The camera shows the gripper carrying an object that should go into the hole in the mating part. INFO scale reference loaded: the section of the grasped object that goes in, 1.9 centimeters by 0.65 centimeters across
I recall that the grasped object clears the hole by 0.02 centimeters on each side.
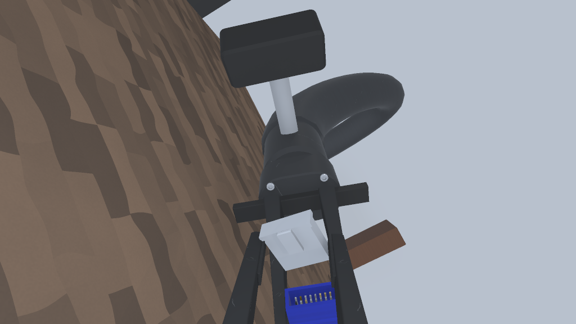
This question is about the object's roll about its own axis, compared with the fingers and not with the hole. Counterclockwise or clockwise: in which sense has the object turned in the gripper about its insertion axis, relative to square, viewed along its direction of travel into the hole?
Clockwise

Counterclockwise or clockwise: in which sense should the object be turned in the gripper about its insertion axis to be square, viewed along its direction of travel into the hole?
Counterclockwise

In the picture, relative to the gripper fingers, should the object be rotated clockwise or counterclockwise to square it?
It should be rotated counterclockwise.

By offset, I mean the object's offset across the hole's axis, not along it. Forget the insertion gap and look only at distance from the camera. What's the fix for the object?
Move it toward the camera.

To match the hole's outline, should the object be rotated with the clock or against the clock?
against

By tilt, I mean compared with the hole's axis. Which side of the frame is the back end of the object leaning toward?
Left

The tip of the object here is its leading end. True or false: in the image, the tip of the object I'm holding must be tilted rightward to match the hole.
False

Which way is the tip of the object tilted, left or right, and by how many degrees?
Right, 17 degrees
